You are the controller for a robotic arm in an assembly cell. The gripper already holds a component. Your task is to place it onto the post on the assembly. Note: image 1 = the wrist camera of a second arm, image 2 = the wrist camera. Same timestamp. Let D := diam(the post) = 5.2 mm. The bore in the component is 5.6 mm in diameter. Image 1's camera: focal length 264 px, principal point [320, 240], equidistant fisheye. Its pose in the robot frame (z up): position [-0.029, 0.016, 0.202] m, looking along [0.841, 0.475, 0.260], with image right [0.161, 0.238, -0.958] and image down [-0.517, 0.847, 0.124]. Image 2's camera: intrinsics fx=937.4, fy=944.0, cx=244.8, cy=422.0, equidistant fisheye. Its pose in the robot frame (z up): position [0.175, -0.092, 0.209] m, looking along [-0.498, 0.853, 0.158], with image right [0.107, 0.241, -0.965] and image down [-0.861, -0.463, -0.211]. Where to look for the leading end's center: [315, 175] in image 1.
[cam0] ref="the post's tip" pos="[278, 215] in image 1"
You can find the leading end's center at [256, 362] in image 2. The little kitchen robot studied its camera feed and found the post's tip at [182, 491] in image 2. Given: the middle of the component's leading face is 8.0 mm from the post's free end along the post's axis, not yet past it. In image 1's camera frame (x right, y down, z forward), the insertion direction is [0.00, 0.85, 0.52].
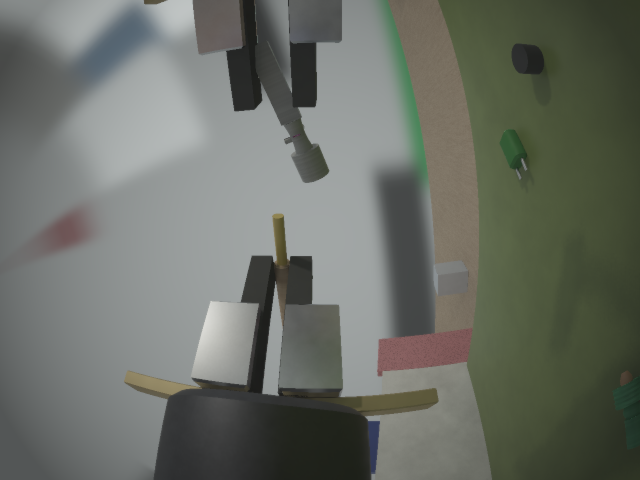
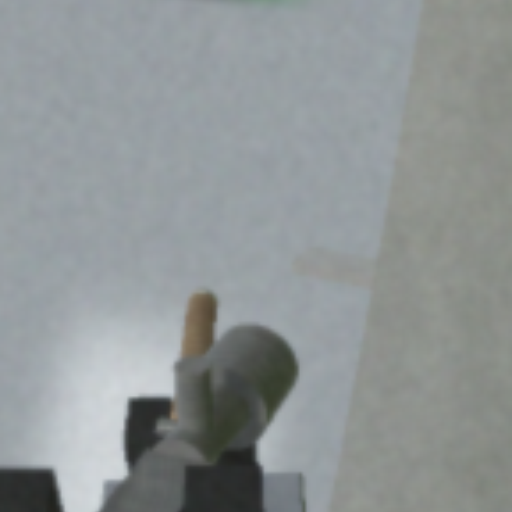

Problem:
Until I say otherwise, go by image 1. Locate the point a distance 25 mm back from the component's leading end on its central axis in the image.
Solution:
[297, 133]
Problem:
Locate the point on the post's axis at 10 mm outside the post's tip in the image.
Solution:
[276, 194]
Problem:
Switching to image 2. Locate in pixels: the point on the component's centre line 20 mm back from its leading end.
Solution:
[211, 423]
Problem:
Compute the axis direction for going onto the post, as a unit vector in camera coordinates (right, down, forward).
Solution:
[0.00, -0.50, 0.87]
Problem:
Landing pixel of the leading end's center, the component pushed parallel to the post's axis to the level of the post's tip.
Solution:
[256, 342]
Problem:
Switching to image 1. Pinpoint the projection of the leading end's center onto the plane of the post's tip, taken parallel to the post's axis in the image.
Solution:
[316, 189]
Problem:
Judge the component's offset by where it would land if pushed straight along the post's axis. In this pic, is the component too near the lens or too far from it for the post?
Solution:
Too far
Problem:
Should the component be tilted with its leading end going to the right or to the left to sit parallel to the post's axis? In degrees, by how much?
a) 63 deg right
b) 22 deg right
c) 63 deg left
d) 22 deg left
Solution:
d
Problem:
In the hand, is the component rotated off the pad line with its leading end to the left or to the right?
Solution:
right
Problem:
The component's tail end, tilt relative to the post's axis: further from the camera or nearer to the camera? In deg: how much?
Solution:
1 deg nearer
